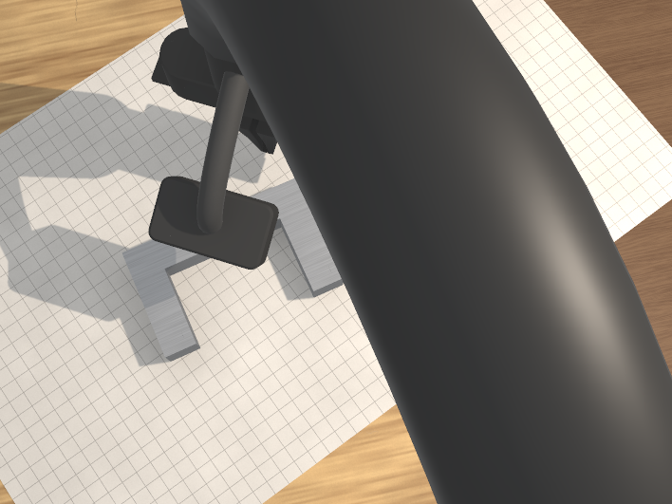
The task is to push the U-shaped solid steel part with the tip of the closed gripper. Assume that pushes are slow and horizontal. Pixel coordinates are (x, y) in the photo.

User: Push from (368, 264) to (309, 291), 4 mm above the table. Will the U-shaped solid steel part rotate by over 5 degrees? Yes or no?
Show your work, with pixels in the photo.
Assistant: In the photo, it goes mostly left.
The center of mass is at (228, 256).
The push's line passes below the center of mass.
Pushing left, below the center of mass, turns it clockwise.
Answer: Yes
